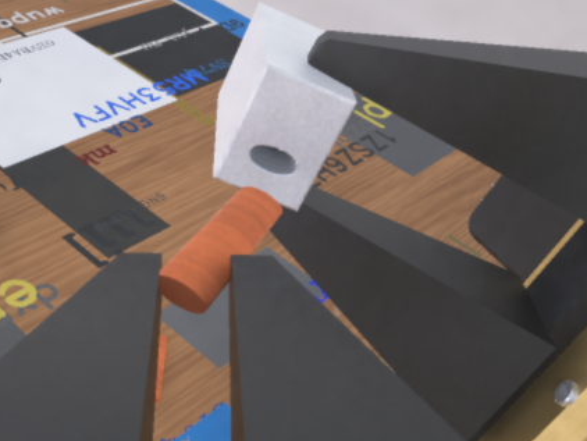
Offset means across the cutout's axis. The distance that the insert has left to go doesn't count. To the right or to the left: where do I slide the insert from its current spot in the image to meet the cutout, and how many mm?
To the right, 2.6 mm
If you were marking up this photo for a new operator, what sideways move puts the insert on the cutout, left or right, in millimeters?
Right, 2.6 mm
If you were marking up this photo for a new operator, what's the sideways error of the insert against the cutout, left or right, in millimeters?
Left, 2.6 mm
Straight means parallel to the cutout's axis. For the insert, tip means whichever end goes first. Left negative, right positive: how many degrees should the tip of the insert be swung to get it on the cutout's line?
-17°
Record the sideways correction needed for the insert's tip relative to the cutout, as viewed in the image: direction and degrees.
Left, 17°
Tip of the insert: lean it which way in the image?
Left
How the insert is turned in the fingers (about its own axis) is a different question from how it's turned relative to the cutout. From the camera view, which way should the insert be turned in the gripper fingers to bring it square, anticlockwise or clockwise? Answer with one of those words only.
anticlockwise
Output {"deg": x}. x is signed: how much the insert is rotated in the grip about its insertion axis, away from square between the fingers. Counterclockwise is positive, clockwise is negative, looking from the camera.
{"deg": -24}
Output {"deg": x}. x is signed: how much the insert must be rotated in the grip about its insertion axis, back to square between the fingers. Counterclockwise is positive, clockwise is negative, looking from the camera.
{"deg": 24}
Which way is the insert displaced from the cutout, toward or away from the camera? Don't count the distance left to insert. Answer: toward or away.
away
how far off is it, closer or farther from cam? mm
farther, 1.8 mm
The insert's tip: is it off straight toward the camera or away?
Away, by 8°.
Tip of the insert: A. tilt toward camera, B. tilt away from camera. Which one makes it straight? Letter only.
A
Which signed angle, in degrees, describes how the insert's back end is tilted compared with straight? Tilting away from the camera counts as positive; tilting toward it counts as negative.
-8°
